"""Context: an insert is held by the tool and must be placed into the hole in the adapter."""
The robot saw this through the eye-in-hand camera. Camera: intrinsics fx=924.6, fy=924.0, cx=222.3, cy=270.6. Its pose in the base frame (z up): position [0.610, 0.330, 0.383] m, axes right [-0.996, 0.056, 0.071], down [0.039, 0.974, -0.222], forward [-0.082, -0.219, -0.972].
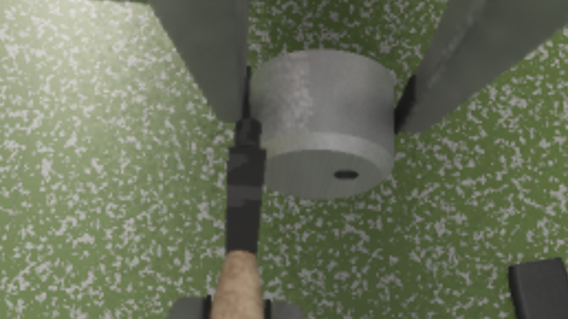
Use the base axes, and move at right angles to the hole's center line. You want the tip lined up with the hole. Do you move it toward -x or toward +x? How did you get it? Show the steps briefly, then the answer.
Move to the right ≈ 14.9 mm, along [-0.98, 0.11, 0.14]
Move away from the viewer ≈ 19.8 mm, along [-0.13, 0.08, -0.99]
x: 14.9 × -0.98 + 19.8 × -0.13 = -17.2 mm
Answer: -x
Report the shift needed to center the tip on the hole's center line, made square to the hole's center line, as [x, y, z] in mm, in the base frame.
[-17.2, 3.4, -17.5]
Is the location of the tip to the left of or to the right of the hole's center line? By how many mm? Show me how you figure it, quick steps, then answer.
Tip at (248, 124), hole at (346, 174)
Gap along the axis ≈ 1.2 mm
Pushed straight in, it lands at (249, 116)
Its miss has a component of 98.9 px to the left
Scale that way ≈ 6.65 px/mm
Offset = 98.9 / 6.65 = 14.9 mm
Answer: left, 14.9 mm
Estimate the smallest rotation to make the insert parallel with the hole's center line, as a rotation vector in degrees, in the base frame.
[0, 0, 0]
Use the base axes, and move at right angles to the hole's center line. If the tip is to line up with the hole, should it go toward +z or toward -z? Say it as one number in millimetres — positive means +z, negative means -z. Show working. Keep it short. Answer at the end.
Move to the right ≈ 14.9 mm, along [-0.98, 0.11, 0.14]
Move away from the viewer ≈ 19.8 mm, along [-0.13, 0.08, -0.99]
z: 14.9 × 0.14 + 19.8 × -0.99 = -17.5 mm
Answer: -17.5
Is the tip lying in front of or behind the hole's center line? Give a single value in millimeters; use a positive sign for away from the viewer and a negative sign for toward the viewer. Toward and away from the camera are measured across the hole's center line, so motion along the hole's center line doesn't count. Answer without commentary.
-19.8
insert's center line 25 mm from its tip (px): (238, 294)
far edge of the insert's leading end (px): (249, 129)
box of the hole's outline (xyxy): [333, 169, 358, 179]
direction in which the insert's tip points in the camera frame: [0.06, -0.95, 0.29]
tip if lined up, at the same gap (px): (345, 182)
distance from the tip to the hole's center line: 24.7 mm
